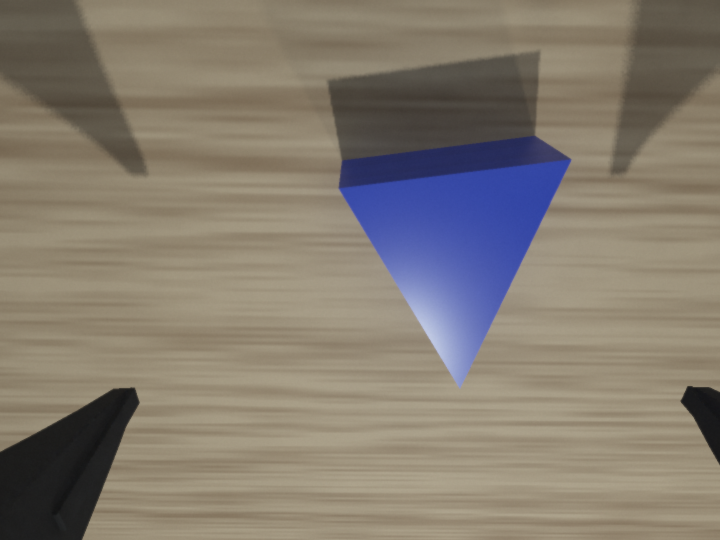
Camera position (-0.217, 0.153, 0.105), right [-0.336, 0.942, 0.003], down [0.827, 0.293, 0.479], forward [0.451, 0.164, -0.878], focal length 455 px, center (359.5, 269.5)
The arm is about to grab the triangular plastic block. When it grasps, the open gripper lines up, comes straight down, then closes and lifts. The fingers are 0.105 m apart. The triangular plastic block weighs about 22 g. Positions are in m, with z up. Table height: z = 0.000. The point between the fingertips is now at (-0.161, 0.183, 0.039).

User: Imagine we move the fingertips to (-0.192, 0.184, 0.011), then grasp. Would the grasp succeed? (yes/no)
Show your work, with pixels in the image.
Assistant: Open fingertips: (215, 201) and (700, 200)
Their height above the table: 0.011 m
Way in: clear.
The fingers overlap it by 0.009 m from their tips.
Width at the pads: 0.039 m
Once gripped, the pads press on it about 20° from head-on.
Weight: about 22 g
Center of mass: (447, 238), 0.010 m horizontally from the middle of where it's gripped
The pads can hold that.
Answer: yes

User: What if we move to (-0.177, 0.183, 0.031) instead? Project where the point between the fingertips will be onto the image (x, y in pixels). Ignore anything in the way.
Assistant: (438, 306)

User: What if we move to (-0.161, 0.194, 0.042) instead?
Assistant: (462, 417)
